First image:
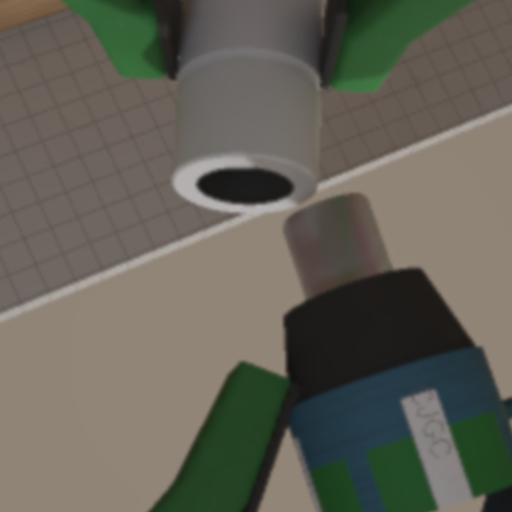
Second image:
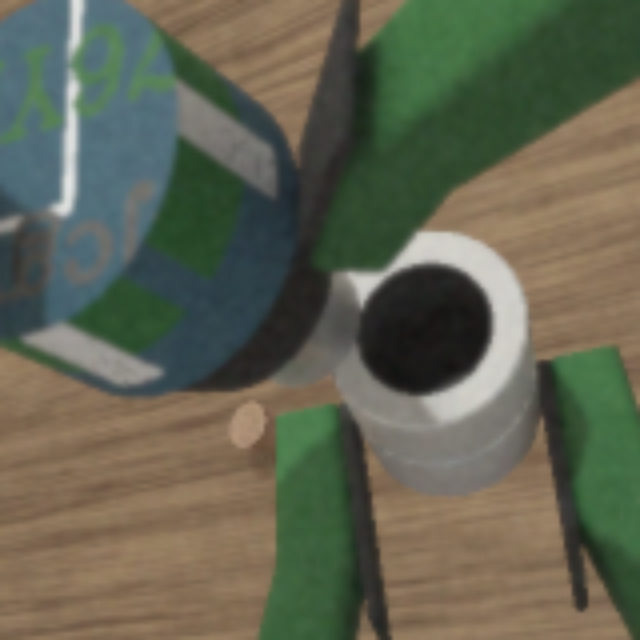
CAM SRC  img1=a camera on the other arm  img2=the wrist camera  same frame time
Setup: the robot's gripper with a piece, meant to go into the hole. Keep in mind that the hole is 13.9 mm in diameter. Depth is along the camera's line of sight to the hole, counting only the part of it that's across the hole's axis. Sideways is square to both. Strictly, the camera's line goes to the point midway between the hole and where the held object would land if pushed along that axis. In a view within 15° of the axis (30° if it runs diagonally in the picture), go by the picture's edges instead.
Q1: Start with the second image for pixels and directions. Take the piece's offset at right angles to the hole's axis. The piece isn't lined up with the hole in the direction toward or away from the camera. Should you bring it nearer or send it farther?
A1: Nearer
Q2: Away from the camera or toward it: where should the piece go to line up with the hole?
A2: Toward it
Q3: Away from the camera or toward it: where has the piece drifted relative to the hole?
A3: Away from it
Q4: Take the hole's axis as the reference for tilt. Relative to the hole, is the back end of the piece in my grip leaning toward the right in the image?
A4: No
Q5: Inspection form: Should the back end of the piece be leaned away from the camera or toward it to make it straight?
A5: The back end should be leaned 9° toward the camera.
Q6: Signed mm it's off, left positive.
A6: 10 mm
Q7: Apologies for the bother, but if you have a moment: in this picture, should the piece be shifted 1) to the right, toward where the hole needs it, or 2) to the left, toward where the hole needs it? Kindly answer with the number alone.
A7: 1
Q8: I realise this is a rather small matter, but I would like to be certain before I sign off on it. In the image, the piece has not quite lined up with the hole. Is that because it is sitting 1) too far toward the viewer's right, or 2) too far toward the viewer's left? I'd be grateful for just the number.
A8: 2
